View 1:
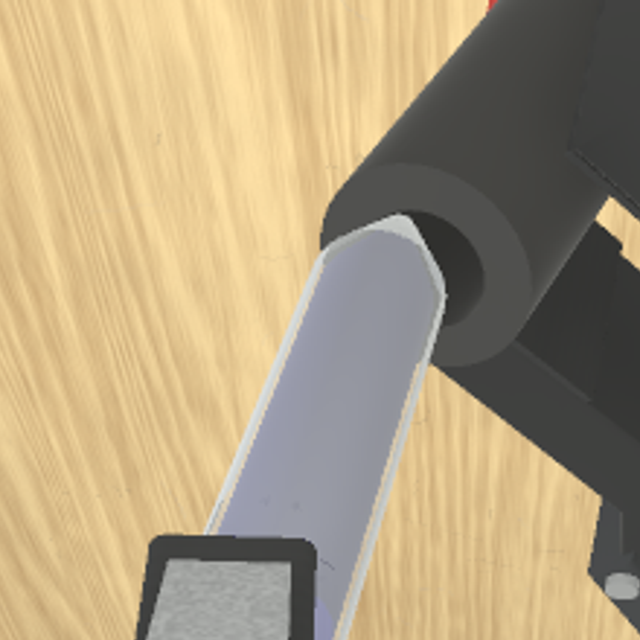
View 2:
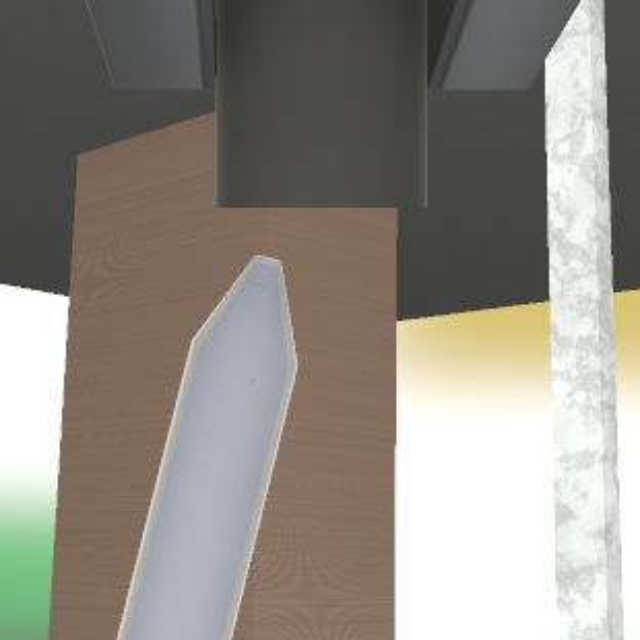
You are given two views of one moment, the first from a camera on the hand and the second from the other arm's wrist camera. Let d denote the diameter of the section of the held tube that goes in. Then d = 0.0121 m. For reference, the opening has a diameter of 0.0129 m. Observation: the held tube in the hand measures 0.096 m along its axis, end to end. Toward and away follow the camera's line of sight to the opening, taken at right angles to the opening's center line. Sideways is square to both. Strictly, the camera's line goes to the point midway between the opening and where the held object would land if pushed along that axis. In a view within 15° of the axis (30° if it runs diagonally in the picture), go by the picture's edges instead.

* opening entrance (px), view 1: [422, 270]
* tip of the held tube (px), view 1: [399, 229]
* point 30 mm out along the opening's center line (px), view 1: [279, 461]
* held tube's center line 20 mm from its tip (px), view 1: [355, 352]
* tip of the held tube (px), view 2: [268, 258]
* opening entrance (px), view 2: [321, 208]
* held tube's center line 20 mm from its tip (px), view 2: [225, 433]
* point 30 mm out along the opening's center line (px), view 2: [320, 486]
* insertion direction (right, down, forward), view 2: [0.00, -1.00, -0.03]
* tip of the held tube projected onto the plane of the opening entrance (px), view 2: [268, 208]
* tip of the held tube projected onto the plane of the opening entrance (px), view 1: [424, 196]

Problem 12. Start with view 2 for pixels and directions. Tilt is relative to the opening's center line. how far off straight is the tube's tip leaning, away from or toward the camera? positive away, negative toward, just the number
+7°

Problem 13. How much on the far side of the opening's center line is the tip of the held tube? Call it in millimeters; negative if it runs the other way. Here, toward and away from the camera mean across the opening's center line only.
5.6

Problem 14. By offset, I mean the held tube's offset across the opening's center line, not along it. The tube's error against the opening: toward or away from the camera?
Away
